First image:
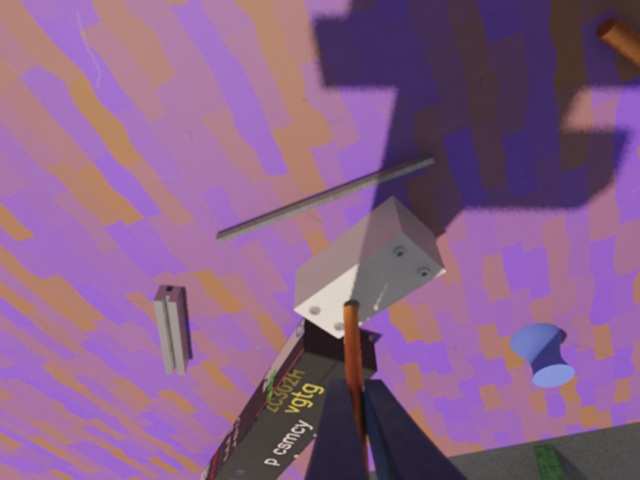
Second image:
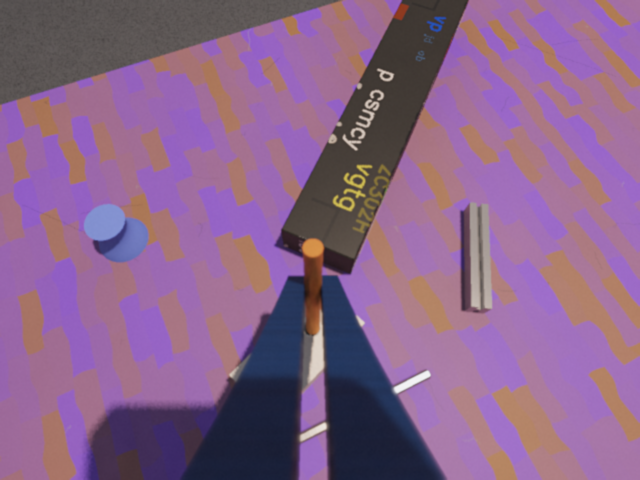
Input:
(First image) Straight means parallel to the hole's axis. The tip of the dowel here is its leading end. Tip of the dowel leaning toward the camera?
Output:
Yes
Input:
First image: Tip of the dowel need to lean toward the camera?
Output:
No
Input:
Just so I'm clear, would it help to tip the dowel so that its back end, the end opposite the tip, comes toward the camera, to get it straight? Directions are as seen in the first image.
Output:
Yes
